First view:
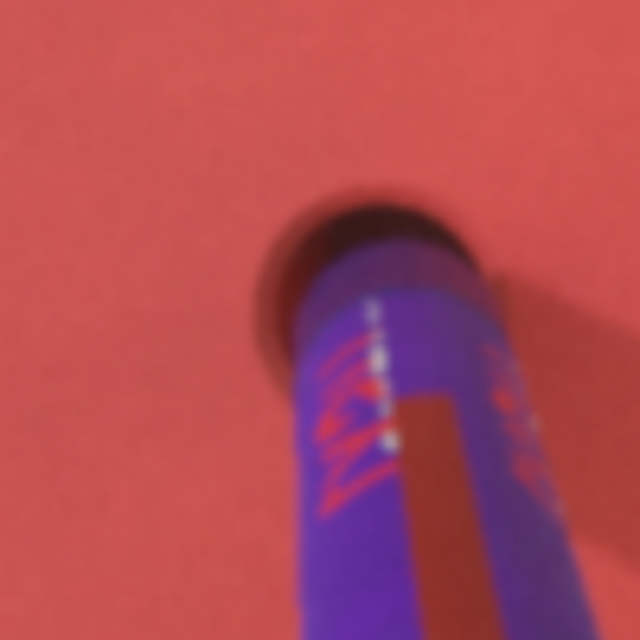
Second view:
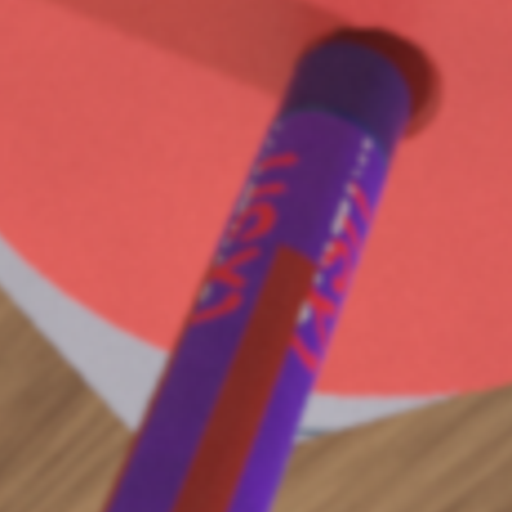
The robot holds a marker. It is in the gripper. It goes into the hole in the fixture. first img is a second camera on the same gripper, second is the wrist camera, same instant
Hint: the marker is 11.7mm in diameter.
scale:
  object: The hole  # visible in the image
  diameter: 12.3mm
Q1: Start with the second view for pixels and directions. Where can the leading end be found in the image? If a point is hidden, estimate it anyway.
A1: (351, 92)
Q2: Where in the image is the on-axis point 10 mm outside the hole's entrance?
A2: (357, 158)
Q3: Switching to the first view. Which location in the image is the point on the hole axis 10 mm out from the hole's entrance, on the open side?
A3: (365, 340)
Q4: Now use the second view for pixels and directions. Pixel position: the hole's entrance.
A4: (367, 87)
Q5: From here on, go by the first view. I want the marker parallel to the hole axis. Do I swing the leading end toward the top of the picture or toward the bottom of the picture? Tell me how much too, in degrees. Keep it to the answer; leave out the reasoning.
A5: down, 6.2 deg
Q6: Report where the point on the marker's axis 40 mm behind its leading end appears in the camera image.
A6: (440, 593)
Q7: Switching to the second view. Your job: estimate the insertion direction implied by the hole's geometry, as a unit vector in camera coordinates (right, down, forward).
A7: [0.08, -0.79, 0.60]
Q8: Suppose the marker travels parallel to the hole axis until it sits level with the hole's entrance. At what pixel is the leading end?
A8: (354, 76)
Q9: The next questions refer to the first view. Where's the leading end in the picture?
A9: (398, 339)
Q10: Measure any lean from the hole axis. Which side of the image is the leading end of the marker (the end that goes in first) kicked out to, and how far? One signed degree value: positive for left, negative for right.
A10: 6.6°
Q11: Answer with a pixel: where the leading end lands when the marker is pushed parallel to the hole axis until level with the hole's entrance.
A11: (401, 333)
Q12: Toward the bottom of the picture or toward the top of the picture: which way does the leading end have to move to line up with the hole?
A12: up
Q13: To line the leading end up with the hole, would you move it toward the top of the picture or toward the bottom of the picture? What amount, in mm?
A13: up, 1.2 mm
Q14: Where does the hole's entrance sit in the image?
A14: (380, 312)
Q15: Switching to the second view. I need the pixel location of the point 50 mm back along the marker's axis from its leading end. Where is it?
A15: (208, 454)
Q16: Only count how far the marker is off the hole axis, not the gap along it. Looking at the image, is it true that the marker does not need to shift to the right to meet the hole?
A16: No
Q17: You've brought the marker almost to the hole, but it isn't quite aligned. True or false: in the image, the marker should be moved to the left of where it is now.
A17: False
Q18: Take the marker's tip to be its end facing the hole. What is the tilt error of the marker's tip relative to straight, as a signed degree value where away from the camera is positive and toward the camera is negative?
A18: +5.1°
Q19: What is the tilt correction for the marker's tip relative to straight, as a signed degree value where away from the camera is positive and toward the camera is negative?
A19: -5.1°
